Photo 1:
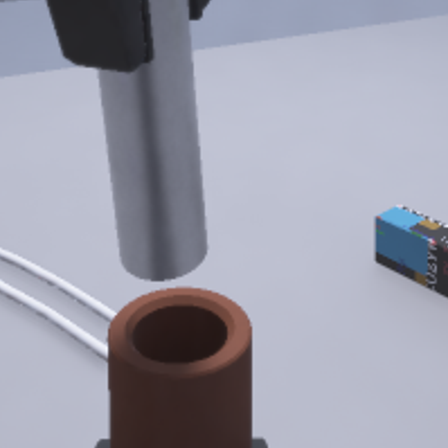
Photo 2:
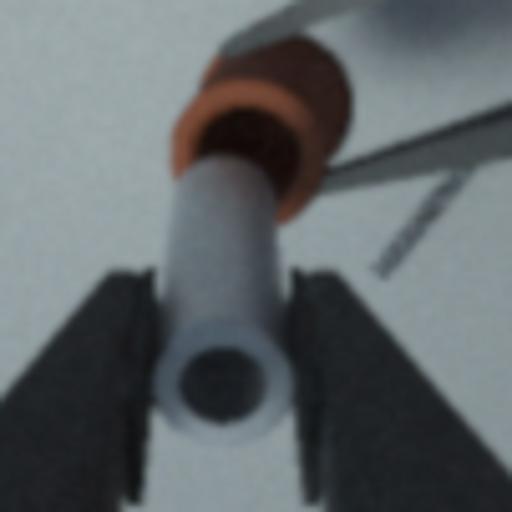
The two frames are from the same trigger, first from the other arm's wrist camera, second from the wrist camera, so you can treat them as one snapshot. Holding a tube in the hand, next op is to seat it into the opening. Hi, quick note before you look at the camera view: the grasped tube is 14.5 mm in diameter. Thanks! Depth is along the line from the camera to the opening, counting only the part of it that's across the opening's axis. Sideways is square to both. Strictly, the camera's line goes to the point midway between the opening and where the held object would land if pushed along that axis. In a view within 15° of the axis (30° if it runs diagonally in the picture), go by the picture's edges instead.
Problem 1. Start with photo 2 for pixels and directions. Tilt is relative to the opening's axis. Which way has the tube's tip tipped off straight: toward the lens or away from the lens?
Away from the lens, by 5°.
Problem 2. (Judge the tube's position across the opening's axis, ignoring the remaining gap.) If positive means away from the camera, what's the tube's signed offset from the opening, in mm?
+3.8 mm
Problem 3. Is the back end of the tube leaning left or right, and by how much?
Right, 9°
